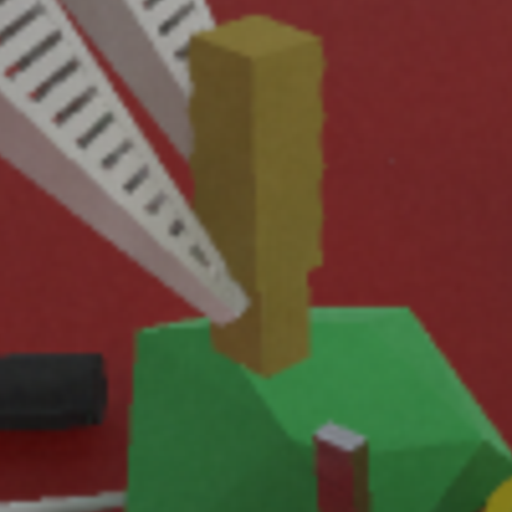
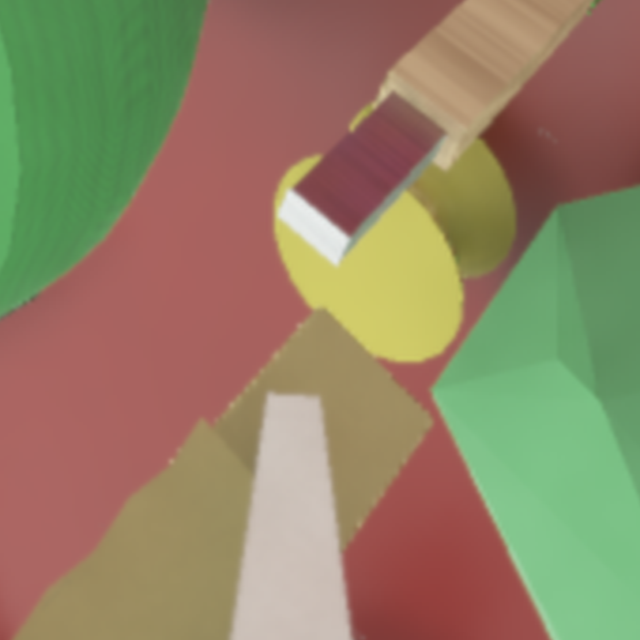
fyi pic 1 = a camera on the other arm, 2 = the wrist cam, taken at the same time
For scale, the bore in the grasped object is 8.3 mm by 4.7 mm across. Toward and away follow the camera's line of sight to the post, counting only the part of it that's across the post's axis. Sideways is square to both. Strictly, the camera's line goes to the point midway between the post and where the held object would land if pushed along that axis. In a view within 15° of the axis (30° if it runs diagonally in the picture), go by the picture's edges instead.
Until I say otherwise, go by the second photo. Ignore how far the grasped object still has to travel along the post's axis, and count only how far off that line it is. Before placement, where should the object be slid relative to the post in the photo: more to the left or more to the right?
It should be slid more to the left.

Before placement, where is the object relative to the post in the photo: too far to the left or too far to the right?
It's too far to the right.

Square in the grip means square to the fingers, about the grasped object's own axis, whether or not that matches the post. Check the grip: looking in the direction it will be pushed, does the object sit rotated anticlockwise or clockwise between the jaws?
It sits rotated clockwise between the jaws.

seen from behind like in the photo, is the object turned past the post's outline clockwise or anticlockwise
clockwise

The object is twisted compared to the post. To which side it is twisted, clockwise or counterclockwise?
Clockwise

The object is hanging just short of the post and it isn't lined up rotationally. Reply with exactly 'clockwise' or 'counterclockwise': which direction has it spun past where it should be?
clockwise

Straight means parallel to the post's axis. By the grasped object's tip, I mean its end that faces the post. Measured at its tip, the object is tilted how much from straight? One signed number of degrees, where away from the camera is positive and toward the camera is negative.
-5°

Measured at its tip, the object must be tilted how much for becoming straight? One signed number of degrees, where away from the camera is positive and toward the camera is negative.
+5°

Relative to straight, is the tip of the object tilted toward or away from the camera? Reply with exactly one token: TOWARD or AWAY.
TOWARD
